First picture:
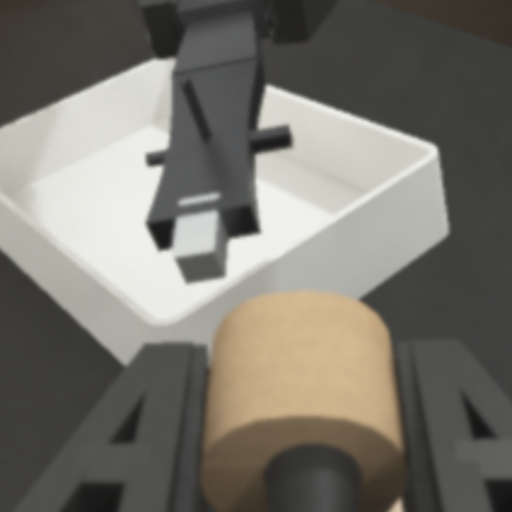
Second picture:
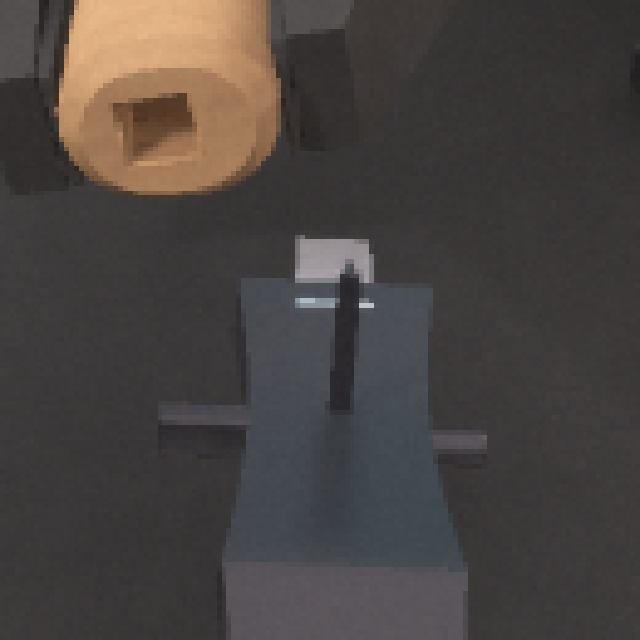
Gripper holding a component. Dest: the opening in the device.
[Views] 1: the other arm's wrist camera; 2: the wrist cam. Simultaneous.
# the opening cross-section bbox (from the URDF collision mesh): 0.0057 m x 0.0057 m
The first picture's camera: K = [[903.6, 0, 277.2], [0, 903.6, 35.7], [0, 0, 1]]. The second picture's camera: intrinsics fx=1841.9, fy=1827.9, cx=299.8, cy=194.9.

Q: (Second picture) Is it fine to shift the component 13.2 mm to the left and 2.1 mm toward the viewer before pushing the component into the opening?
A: No. Tilt the component's rear end 6° away from the viewer, pivoting on its leading end. Roll it 13° anticlockwise, as seen from its rear end. Then make that move, and guide it straight in.
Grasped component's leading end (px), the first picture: [199, 268]
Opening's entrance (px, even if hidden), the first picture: [308, 334]
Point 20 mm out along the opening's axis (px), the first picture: [304, 209]
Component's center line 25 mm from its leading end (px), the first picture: [213, 130]
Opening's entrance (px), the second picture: [158, 131]
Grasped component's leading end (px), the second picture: [331, 268]
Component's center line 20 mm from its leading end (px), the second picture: [336, 430]
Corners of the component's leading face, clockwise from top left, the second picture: [298, 236], [369, 239], [364, 299], [294, 295]
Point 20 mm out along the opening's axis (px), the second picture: [146, 287]
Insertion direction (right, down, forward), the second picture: [-0.02, -0.58, 0.82]
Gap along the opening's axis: 15.0 mm
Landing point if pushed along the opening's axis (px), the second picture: [324, 154]
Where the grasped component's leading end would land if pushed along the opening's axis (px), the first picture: [186, 368]
